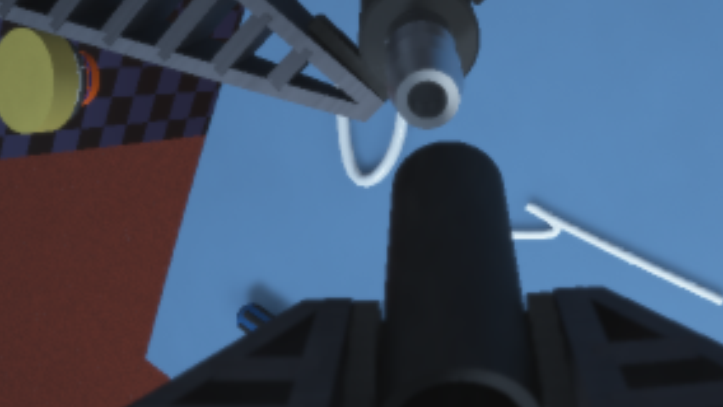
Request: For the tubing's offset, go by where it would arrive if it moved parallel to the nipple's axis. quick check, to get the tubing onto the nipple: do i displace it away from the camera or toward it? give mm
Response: toward the camera, 7 mm

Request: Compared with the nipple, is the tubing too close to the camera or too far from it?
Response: Too far

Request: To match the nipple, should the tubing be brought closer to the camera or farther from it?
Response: Closer

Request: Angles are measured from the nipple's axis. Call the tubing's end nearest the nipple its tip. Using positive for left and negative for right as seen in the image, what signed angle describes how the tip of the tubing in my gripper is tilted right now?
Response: -3°

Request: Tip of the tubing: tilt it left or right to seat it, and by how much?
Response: Left by 3°

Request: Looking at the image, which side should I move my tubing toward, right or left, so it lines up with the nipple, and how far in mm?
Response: Left, 1 mm

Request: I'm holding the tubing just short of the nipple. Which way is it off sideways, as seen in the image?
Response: Right.
